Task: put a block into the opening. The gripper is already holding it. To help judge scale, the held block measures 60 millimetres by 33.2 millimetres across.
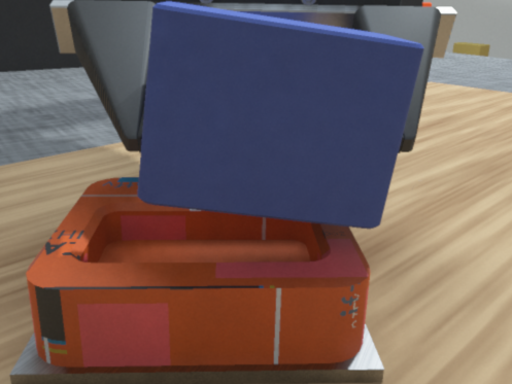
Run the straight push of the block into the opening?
No. Tilt the block's top 7 degrees to the left, pivoting on its leading end. Shift the block 14 mm to the left and 1 mm further from the camera. Then slide it straight in.
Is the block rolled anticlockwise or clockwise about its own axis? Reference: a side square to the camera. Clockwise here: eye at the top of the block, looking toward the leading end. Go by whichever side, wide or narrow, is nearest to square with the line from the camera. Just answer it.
anticlockwise
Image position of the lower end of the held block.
(257, 192)
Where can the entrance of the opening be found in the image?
(204, 228)
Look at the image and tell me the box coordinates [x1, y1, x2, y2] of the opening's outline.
[74, 204, 325, 258]
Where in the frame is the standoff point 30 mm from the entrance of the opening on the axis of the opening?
(203, 121)
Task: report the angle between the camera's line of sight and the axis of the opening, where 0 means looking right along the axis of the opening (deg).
65
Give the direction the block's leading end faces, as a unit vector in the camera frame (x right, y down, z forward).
[-0.15, 0.94, 0.32]
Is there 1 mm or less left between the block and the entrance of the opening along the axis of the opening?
no
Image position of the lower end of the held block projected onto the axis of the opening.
(204, 191)
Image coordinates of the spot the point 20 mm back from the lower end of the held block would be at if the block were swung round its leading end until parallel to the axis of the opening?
(259, 119)
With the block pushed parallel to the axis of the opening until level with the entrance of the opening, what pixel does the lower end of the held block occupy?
(256, 230)
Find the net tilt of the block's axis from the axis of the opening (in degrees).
7
